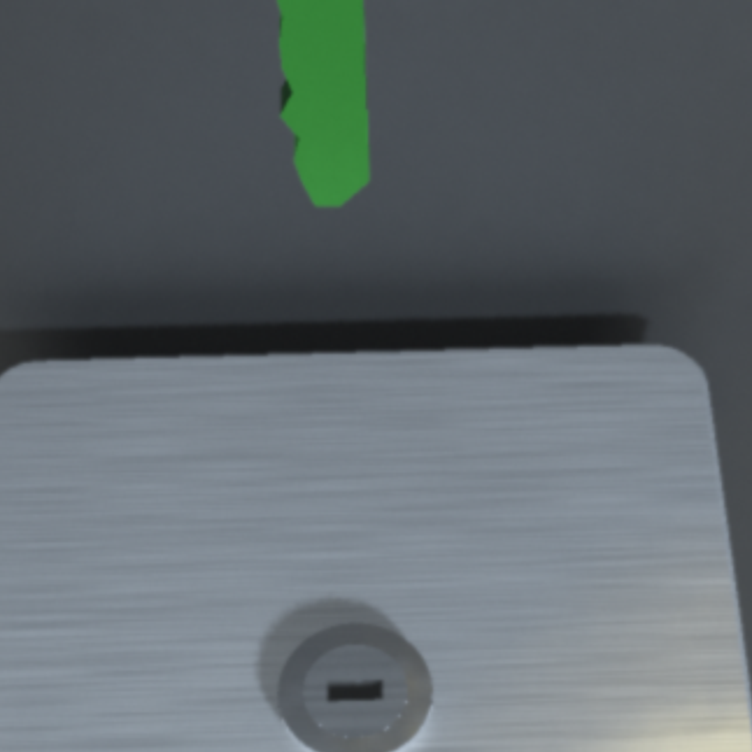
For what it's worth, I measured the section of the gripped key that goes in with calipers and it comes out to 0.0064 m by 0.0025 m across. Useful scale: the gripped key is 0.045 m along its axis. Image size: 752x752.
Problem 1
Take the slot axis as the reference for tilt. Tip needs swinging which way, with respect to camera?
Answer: Toward the camera.
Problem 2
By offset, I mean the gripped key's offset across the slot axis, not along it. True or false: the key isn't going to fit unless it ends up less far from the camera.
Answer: False
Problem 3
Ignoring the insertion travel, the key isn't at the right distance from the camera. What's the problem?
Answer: It's too close to the camera.
